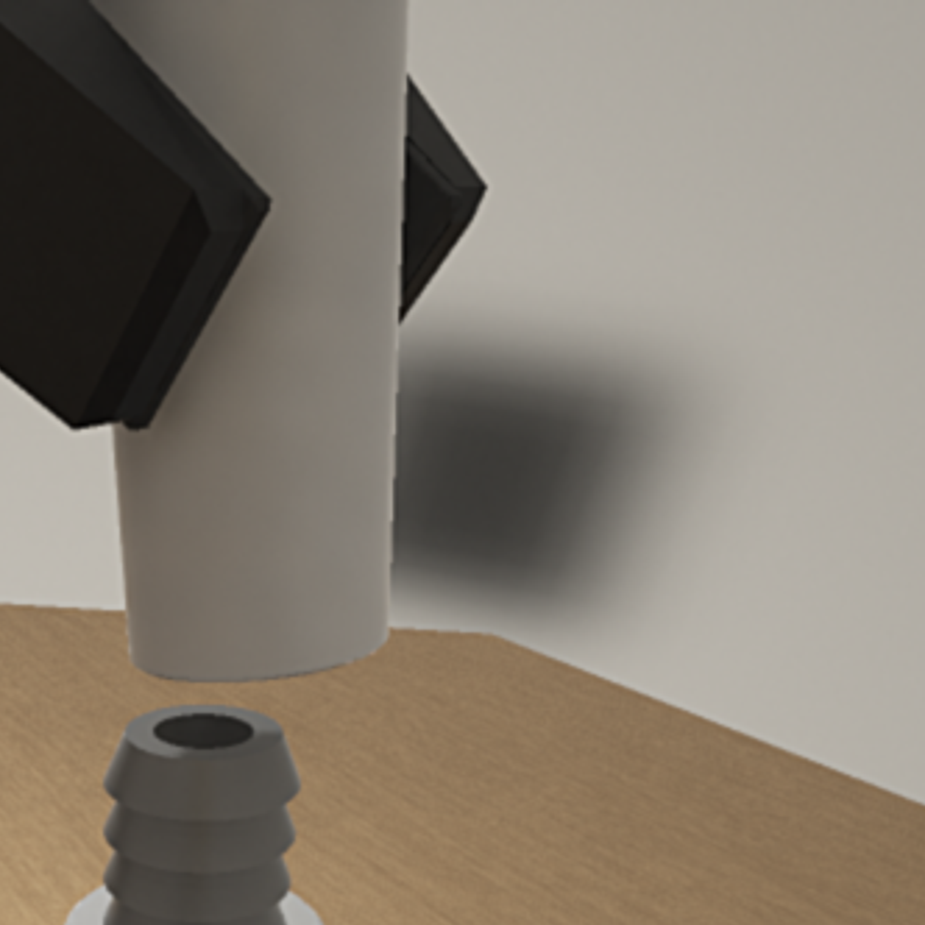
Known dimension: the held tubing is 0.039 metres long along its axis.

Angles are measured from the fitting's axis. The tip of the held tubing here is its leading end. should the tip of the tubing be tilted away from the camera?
yes
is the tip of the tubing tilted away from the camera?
no
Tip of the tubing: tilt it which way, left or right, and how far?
5.4° to the left
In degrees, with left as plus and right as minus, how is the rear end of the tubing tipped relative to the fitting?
+5.4°
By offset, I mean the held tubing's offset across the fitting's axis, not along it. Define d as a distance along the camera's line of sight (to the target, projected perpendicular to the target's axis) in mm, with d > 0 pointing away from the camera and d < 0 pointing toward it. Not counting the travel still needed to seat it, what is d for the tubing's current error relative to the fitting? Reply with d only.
1.1
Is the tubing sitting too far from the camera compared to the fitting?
Yes
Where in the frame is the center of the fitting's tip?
(203, 730)
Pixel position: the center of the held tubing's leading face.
(255, 648)
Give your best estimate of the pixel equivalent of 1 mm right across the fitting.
13.0
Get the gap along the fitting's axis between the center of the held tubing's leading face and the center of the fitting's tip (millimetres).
6.1
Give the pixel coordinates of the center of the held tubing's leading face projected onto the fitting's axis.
(207, 652)
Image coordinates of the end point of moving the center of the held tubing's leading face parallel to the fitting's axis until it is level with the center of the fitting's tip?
(249, 726)
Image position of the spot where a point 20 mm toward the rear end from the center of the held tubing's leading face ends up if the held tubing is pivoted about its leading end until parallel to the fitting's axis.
(277, 341)
